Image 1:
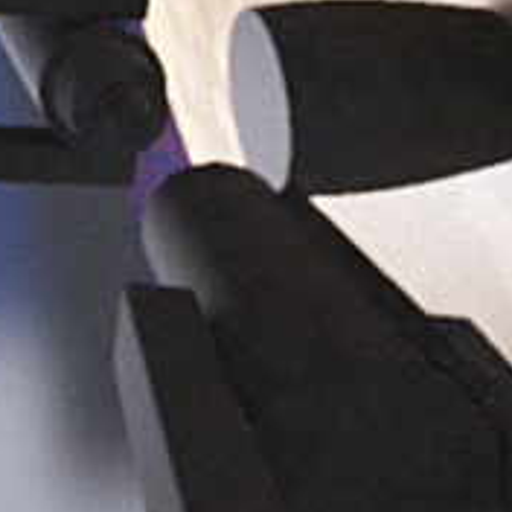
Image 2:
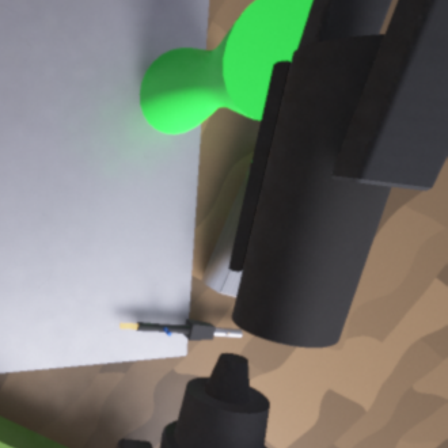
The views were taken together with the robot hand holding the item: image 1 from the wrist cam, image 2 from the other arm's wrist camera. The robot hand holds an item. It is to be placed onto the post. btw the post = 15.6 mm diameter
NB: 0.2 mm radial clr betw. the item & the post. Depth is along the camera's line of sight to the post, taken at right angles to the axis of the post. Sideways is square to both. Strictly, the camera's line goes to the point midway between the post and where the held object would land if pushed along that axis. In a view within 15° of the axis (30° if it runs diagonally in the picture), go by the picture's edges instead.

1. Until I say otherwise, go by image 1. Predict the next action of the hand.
Tilt the item's rear end 5° to the right, pivoting on its leading end. Move the item 10.3 mm to the left and 13.3 mm toward the top of the picture. Then guide it straight on.

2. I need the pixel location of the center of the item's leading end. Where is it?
(214, 228)

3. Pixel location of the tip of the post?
(133, 122)

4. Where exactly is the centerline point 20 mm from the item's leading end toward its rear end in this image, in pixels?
(260, 298)

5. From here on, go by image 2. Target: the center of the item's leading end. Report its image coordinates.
(282, 327)

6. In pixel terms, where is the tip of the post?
(233, 357)

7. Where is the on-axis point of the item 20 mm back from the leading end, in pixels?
(310, 228)

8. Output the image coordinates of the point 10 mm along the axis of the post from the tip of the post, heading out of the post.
(244, 304)

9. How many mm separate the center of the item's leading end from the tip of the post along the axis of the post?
2.8 mm

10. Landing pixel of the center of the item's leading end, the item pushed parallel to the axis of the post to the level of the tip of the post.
(279, 340)

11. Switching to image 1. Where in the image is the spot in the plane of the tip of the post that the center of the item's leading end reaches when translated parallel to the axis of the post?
(207, 219)

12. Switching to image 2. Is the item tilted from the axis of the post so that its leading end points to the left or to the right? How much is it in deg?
left, 2°

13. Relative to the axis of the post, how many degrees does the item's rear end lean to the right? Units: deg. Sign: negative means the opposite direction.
2
